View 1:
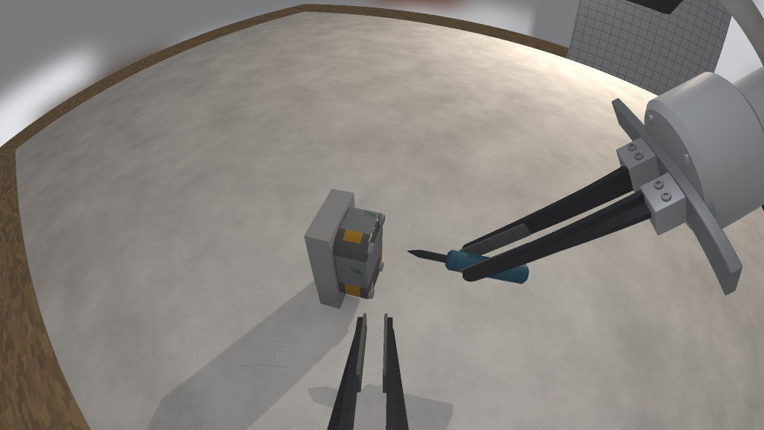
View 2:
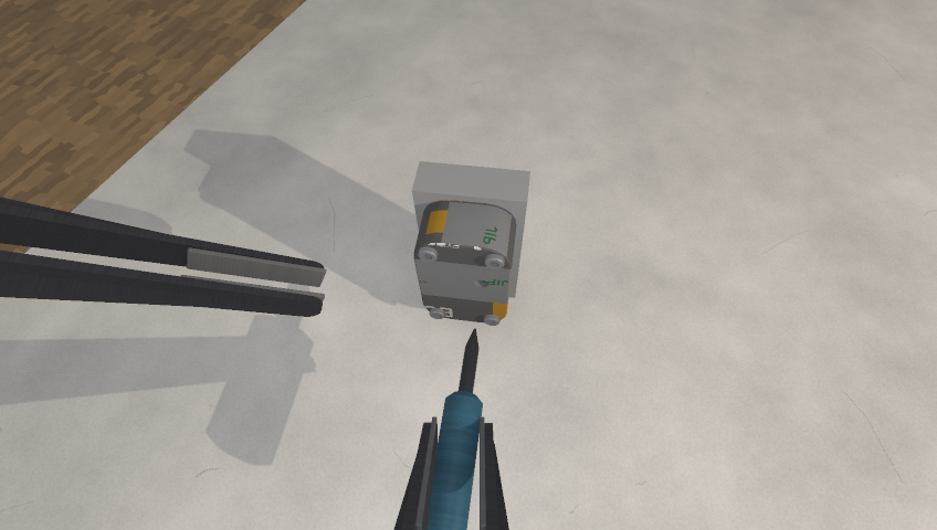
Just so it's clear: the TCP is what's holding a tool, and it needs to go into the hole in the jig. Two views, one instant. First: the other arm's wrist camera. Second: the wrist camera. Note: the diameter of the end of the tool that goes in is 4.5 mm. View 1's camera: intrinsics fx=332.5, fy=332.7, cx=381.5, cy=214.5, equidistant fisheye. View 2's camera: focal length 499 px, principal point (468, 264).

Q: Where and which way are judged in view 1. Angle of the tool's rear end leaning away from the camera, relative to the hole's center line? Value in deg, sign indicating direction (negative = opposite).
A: 0
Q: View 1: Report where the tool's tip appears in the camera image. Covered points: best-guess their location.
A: (407, 251)
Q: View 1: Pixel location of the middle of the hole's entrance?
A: (378, 244)
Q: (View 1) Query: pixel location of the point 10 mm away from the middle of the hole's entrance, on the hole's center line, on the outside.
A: (395, 248)
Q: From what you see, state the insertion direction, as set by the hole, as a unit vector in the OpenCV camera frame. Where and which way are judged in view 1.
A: [-0.96, -0.19, 0.18]
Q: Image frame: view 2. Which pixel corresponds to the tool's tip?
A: (474, 328)
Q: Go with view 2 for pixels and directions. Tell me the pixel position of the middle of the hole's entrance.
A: (481, 283)
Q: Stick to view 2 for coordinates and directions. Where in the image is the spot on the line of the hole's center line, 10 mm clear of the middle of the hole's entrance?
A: (477, 309)
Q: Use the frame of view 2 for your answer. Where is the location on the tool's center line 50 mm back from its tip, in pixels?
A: (450, 494)
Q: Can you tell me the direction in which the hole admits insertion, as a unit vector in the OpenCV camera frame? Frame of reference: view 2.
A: [0.14, -0.84, 0.53]
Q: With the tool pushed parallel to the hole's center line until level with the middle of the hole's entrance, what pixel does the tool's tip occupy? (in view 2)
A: (481, 283)
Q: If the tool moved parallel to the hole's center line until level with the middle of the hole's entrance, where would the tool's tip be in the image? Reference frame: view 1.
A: (378, 244)
